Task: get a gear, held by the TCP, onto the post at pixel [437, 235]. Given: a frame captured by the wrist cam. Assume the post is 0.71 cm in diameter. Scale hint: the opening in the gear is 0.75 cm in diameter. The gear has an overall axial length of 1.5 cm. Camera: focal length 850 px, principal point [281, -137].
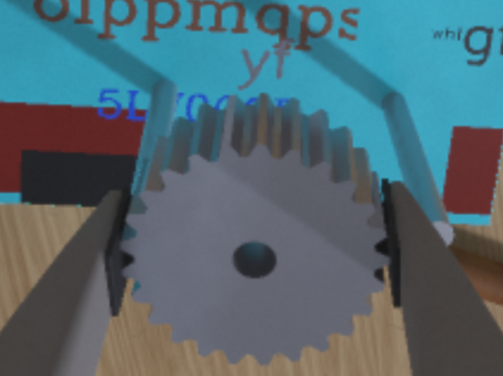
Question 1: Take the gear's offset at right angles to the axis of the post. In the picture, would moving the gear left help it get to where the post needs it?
No
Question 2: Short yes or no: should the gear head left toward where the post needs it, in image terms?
No
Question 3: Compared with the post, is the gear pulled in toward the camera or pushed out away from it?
Pulled in
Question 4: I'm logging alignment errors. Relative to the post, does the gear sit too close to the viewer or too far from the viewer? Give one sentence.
It sits too close to the viewer.
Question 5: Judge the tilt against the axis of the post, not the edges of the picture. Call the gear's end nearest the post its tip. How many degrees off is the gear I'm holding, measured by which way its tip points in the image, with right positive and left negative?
4°
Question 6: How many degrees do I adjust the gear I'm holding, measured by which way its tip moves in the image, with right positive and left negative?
-4°
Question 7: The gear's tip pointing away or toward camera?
toward
